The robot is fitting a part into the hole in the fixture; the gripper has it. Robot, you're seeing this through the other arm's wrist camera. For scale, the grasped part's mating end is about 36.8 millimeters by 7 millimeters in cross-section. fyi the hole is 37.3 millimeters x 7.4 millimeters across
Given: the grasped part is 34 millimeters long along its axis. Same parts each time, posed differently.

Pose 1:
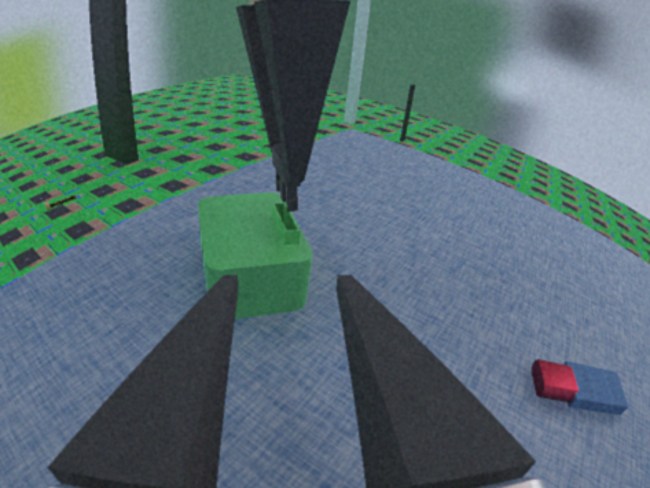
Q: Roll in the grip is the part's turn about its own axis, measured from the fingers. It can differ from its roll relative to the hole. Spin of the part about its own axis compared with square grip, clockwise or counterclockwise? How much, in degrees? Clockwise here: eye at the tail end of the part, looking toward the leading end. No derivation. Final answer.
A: 0°
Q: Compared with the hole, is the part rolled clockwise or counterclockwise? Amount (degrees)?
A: 0°
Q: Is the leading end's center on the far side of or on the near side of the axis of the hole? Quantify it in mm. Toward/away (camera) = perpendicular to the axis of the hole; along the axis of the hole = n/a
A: 3.2 mm to the far side
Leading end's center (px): [286, 199]
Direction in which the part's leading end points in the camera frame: [0.03, 0.74, 0.68]
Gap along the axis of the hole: 11.0 mm

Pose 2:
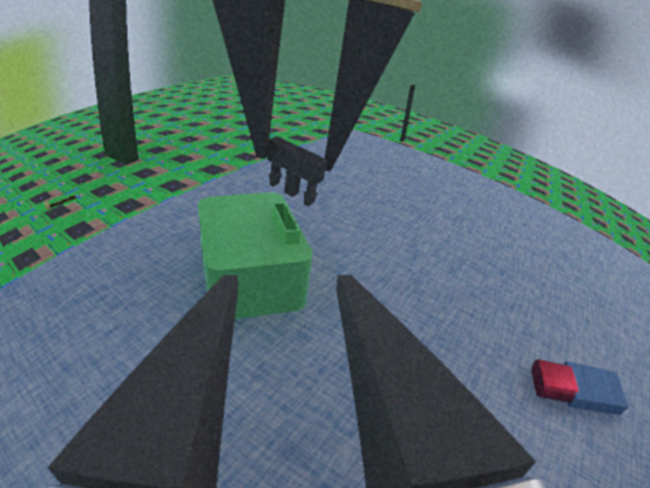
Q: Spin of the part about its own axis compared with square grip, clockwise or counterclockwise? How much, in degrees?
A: 28° clockwise
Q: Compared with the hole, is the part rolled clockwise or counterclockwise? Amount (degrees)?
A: 36° counterclockwise
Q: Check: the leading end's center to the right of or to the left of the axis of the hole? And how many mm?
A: 2.8 mm right
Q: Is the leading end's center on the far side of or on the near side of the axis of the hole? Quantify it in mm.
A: 1.8 mm to the near side
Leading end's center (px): [291, 193]
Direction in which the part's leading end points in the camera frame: [-0.08, 0.63, 0.78]
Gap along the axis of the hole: 18.4 mm

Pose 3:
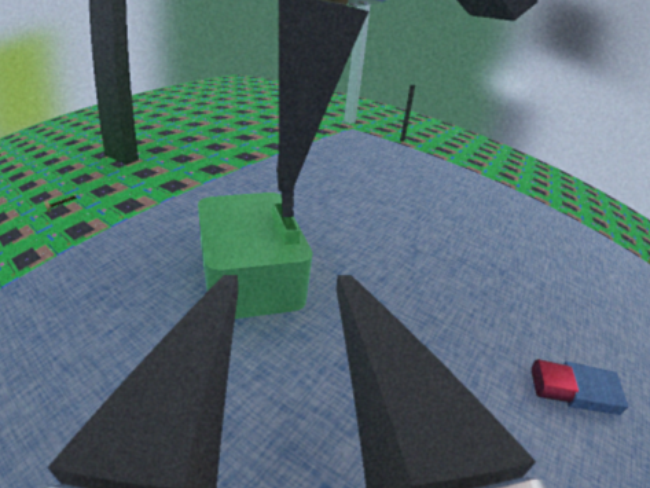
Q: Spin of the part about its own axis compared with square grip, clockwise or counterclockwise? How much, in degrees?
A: 1° counterclockwise
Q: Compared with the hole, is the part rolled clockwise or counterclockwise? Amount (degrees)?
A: 16° clockwise
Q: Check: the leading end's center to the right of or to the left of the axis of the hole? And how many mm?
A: 1.7 mm right
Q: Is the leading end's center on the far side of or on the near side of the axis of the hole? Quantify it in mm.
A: 4.8 mm to the near side
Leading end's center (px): [288, 205]
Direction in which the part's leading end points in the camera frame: [0.07, 0.77, 0.63]
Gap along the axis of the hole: 11.0 mm
